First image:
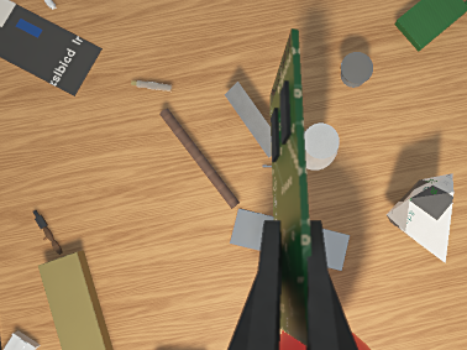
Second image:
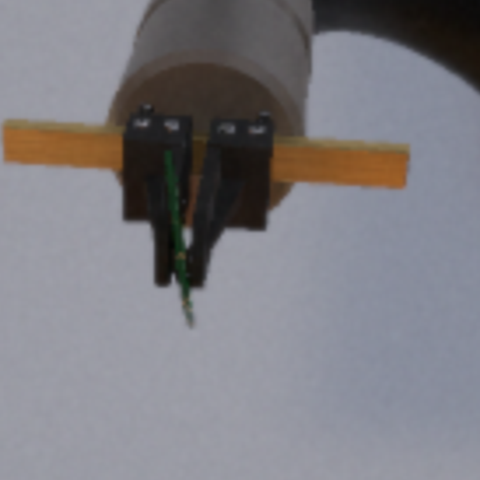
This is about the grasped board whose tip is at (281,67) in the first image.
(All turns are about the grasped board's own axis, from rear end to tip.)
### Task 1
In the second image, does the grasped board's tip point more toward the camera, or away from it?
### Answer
Toward
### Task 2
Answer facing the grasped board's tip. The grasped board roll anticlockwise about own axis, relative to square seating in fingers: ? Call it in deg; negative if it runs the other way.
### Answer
+12
